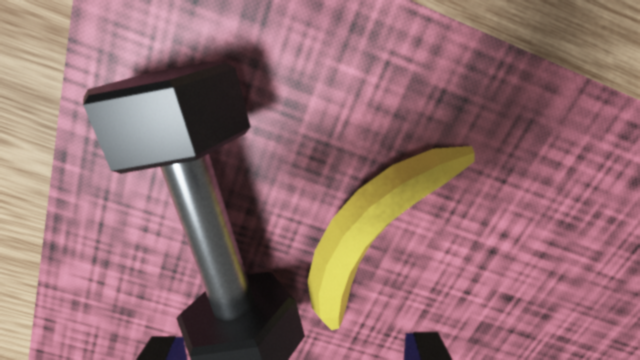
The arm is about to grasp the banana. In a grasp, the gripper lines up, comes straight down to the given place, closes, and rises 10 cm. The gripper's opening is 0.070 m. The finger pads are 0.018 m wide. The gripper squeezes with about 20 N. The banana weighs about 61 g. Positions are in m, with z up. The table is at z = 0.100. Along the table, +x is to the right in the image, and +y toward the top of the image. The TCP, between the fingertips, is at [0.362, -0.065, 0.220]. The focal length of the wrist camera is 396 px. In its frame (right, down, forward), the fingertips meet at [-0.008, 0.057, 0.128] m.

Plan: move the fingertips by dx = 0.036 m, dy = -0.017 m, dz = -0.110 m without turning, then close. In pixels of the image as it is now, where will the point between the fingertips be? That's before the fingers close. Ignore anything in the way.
[366, 227]

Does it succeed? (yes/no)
yes

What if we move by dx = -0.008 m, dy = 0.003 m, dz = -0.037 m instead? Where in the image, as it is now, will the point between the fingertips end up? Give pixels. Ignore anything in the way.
[281, 277]

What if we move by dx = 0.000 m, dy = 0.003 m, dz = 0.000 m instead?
[295, 348]
